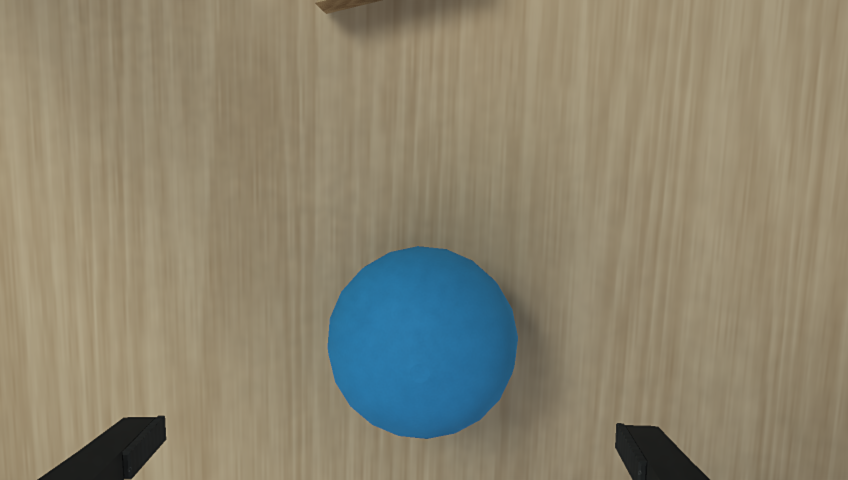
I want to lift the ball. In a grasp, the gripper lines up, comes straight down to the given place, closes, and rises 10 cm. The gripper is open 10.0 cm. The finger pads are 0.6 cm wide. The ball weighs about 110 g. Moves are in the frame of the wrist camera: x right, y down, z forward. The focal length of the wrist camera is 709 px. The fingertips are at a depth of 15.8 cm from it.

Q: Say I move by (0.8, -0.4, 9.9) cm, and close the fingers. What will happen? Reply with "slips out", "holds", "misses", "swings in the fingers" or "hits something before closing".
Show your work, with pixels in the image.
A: Open fingertips: (286, 344) and (562, 348)
Their height above the table: 4.0 cm
Way in: clear.
The fingers overlap it by 2.9 cm from their tips.
Width at the pads: 6.7 cm
Once gripped, the pads press on it about 10° from head-on.
Weight: about 110 g
Center of mass: (422, 340), 0.1 cm horizontally from the middle of where it's gripped
The pads can hold that.
Answer: holds

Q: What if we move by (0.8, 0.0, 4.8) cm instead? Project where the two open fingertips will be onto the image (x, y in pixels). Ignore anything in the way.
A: (252, 384) and (597, 389)

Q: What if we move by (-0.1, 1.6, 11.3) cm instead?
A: (271, 390) and (532, 394)

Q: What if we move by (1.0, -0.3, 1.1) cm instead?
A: (225, 402) and (644, 409)

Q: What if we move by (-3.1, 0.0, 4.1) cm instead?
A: (111, 388) and (465, 394)

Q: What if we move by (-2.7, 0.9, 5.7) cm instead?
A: (145, 408) and (474, 414)

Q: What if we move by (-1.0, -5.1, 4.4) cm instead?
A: (186, 207) and (537, 210)

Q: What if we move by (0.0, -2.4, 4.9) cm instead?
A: (227, 300) and (569, 304)
